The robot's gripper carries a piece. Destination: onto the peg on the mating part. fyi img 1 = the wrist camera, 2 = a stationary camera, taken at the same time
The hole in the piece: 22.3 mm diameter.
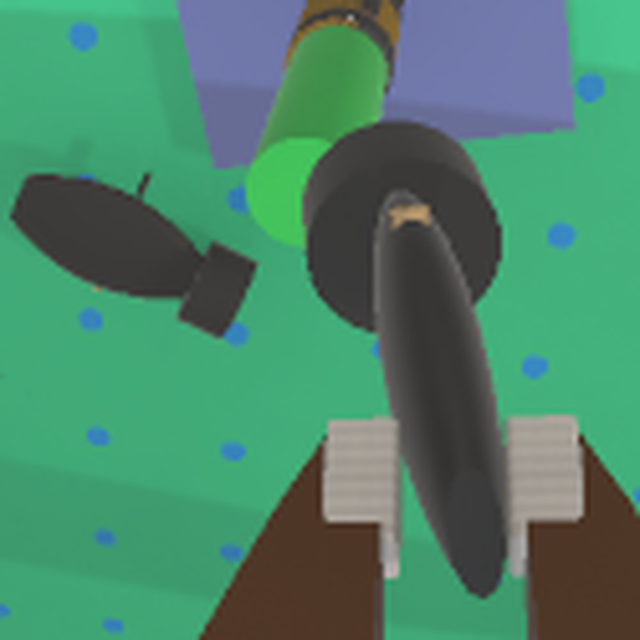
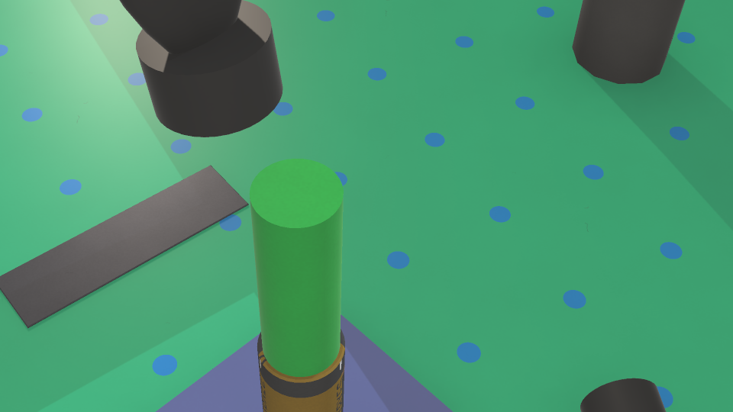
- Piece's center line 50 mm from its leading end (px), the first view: [436, 376]
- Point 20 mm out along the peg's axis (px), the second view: [294, 130]
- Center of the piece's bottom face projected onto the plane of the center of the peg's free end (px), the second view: [226, 165]
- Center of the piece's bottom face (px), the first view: [393, 205]
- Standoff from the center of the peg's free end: 21.9 mm
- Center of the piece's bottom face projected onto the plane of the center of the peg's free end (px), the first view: [399, 148]

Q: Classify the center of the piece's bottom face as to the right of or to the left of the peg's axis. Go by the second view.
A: Left

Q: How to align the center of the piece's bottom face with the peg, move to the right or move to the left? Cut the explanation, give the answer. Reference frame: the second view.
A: Right
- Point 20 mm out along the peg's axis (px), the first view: [292, 248]

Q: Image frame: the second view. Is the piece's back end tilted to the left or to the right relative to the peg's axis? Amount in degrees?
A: Left, 6°

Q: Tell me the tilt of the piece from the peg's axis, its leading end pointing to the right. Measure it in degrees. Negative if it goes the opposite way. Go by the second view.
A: 6
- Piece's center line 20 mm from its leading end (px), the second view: [199, 18]
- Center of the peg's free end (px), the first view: [306, 193]

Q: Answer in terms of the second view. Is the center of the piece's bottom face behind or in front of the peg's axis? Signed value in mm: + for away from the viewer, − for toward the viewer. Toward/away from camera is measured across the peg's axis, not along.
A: 9.8

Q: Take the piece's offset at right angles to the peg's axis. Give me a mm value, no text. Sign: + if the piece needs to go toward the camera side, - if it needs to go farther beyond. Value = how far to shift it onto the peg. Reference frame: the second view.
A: 9.8
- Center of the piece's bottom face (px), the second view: [218, 96]
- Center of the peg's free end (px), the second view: [296, 192]

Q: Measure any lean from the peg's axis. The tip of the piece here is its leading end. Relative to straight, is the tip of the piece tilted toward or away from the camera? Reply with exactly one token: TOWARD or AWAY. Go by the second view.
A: TOWARD
